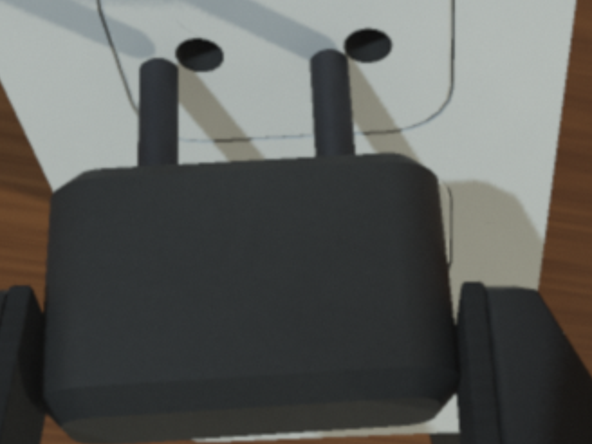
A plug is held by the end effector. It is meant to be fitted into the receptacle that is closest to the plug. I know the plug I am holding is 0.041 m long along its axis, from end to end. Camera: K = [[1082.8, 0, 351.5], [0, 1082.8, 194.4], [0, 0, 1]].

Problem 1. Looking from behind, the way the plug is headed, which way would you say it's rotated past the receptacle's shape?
Clockwise.
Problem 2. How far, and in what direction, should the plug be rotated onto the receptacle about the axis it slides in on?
4 degrees counterclockwise
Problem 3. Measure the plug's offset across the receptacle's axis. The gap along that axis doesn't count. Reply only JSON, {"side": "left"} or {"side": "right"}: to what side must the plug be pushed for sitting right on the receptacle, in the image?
{"side": "right"}
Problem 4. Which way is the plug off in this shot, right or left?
It's off to the left.
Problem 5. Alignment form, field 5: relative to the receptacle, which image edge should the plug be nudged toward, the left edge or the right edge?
Right edge
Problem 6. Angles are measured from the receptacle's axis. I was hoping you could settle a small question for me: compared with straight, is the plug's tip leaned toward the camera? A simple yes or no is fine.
Yes
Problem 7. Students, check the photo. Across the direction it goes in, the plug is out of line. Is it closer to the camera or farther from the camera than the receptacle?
Farther
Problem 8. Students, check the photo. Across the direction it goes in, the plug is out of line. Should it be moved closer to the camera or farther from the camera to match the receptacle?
Closer
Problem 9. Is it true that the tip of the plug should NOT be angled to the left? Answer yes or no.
yes
